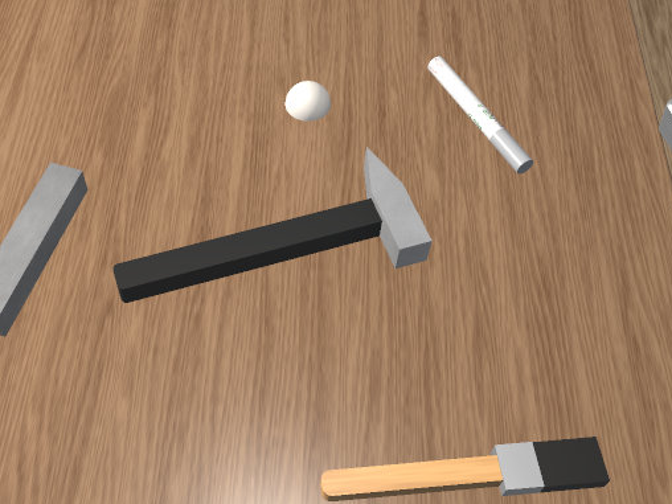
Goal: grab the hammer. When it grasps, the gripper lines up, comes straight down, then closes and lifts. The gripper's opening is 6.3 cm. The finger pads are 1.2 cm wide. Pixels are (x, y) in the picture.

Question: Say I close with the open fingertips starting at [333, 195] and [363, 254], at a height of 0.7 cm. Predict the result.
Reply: It's held firmly, and lifts cleanly.
